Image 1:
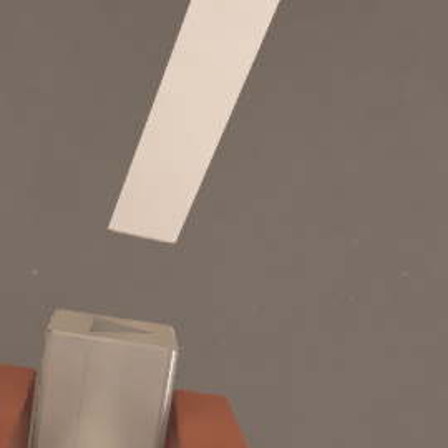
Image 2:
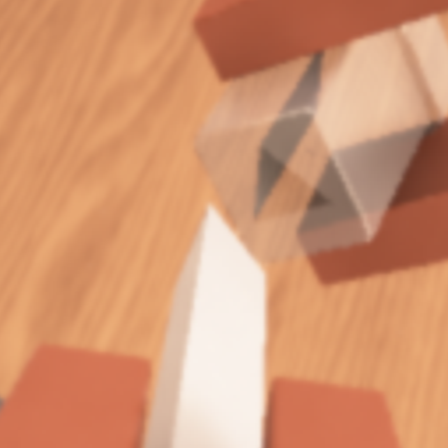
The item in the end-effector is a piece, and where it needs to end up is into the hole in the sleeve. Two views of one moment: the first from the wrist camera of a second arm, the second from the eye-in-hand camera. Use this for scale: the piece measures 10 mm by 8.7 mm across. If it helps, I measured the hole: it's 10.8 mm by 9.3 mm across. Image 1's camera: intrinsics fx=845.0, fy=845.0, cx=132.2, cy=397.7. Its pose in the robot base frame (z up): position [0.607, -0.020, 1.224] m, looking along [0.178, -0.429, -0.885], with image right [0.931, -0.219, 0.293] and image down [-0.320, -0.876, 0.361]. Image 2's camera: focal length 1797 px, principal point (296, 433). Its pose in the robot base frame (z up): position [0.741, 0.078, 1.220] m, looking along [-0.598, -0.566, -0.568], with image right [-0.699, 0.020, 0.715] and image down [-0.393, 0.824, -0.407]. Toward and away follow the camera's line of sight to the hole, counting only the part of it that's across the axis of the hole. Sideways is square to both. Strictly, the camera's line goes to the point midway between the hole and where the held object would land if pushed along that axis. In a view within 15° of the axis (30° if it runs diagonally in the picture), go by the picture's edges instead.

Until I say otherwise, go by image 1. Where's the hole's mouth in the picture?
(113, 327)

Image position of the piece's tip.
(137, 228)

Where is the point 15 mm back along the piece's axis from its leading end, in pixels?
(174, 132)

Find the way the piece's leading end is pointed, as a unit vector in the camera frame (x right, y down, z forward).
[-0.32, 0.71, 0.63]

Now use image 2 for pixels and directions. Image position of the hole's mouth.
(282, 190)

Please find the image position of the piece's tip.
(217, 253)

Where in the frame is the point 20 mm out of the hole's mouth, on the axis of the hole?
(225, 289)

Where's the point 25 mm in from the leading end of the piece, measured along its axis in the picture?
(208, 320)

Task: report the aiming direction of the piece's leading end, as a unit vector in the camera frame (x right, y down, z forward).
[-0.01, -0.35, 0.94]

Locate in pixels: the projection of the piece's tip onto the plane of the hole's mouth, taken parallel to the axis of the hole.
(257, 186)

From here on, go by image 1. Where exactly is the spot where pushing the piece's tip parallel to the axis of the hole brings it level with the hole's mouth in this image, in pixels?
(122, 324)

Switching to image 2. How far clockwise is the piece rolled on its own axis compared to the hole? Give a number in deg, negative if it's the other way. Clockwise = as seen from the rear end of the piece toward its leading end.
15.2

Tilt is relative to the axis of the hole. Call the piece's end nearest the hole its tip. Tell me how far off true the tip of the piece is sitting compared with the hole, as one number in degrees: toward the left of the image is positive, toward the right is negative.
6.3°

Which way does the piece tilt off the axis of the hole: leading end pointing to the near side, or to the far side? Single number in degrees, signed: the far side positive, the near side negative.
26.2

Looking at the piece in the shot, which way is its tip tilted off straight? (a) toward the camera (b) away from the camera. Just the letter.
b
